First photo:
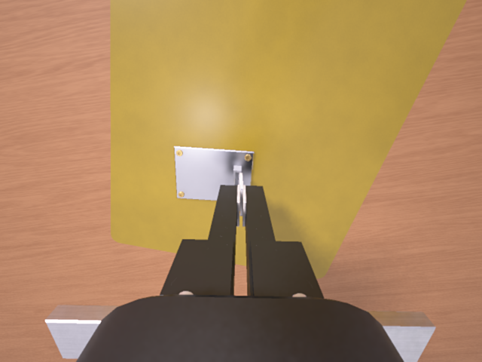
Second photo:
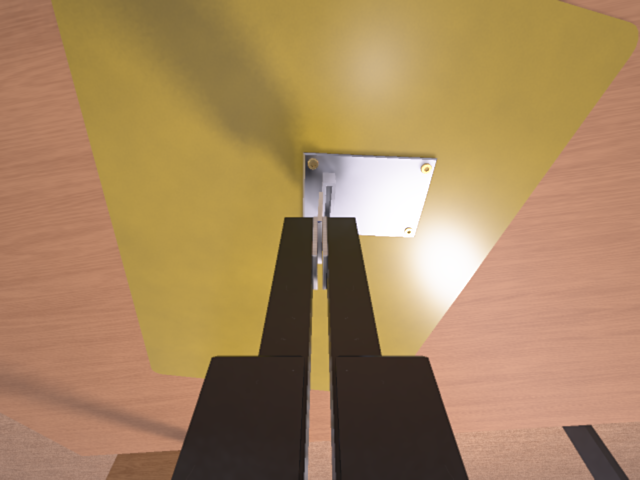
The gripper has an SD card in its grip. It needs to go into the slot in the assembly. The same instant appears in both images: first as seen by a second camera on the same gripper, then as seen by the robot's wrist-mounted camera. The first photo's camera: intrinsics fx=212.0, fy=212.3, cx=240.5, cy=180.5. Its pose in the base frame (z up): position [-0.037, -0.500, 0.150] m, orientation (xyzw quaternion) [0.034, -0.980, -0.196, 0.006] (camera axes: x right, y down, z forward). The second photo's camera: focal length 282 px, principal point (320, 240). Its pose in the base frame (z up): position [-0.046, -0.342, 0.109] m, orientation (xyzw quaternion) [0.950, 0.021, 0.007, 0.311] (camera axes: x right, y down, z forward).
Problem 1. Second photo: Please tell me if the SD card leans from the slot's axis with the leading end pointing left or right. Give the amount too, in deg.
1.3 deg right
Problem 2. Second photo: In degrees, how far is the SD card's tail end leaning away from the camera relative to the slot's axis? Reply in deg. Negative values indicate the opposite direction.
-2.5
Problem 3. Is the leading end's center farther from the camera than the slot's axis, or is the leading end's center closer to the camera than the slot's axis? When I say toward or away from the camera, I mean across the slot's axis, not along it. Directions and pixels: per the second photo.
Farther
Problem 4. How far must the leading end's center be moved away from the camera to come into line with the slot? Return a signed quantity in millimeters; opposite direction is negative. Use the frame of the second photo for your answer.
-1
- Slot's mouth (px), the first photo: (236, 185)
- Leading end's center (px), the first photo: (240, 184)
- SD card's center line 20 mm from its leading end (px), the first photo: (241, 195)
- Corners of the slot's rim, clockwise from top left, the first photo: (235, 172), (239, 172), (237, 197), (233, 197)
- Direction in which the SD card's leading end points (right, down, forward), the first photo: [-0.02, -0.42, 0.91]
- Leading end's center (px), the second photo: (321, 211)
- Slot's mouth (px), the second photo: (327, 206)
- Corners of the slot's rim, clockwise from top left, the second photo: (326, 186), (332, 186), (329, 225), (323, 225)
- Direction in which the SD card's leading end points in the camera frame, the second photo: [0.02, -0.56, 0.83]
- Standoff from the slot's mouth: 3 mm
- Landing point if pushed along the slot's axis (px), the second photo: (321, 209)
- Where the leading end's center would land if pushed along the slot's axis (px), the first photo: (240, 183)
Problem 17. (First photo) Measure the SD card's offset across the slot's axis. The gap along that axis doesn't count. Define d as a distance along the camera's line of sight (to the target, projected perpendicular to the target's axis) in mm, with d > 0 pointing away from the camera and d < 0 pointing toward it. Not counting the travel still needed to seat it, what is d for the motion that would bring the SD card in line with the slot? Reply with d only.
2
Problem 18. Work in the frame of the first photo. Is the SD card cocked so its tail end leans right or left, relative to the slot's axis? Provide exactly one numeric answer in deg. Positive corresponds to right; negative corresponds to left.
1.4
